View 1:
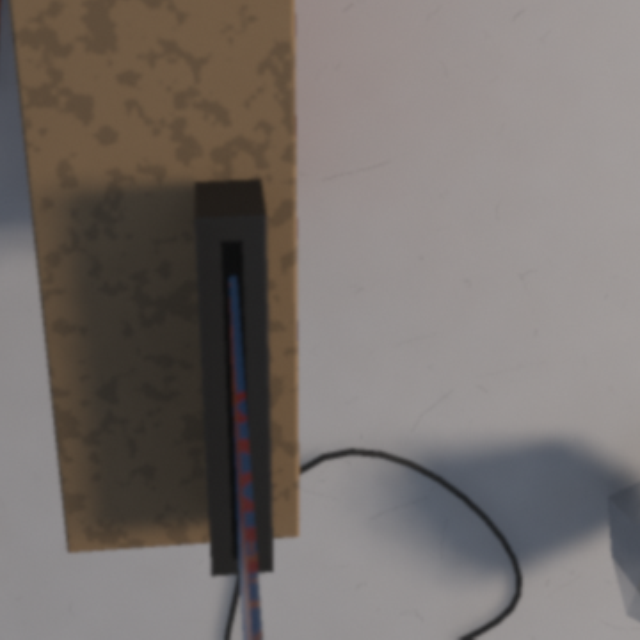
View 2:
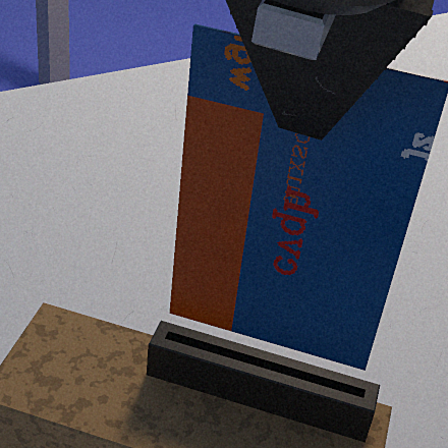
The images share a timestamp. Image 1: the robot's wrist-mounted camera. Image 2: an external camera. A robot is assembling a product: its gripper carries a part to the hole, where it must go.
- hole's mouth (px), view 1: (237, 409)
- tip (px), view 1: (238, 446)
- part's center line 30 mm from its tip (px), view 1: (248, 619)
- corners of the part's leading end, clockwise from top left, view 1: (229, 285), (236, 285), (246, 588), (240, 588)
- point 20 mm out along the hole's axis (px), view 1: (243, 504)
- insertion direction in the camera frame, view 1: [-0.08, -0.34, 0.94]
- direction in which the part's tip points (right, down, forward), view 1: [-0.08, -0.34, 0.94]
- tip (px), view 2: (265, 340)
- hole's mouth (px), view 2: (263, 363)
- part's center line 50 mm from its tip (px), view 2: (293, 191)
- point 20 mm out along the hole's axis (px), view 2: (273, 311)
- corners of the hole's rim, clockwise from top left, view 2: (168, 331), (365, 389), (363, 398), (164, 338)
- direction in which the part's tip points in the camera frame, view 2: [-0.09, 0.79, 0.60]
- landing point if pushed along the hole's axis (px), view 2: (261, 363)
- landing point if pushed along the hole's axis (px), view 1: (236, 406)
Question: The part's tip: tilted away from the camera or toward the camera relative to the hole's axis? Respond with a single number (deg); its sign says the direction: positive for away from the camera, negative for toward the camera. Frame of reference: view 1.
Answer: 0
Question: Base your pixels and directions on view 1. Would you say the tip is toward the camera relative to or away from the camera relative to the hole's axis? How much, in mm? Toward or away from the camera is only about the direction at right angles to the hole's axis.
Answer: toward, 0.6 mm
